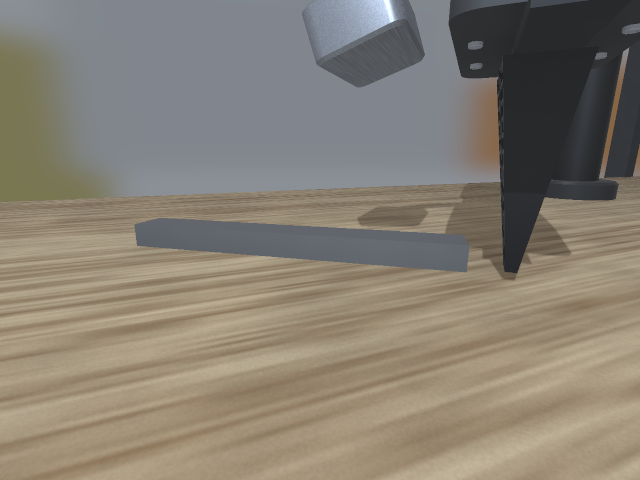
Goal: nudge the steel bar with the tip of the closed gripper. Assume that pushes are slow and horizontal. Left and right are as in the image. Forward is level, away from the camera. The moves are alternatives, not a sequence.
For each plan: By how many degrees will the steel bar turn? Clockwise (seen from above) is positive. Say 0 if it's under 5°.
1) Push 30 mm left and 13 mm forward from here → 0
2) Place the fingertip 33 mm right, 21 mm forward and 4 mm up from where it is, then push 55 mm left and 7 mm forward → 0
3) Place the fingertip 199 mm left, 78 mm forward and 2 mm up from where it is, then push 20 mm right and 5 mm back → 0
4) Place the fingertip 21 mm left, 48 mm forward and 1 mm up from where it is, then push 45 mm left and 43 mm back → 26
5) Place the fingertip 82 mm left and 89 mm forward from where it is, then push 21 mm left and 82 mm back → 22
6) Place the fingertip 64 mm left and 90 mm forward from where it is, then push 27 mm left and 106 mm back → 42
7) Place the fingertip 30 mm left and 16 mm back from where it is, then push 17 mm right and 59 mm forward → -19
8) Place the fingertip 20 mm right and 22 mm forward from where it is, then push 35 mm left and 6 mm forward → 0
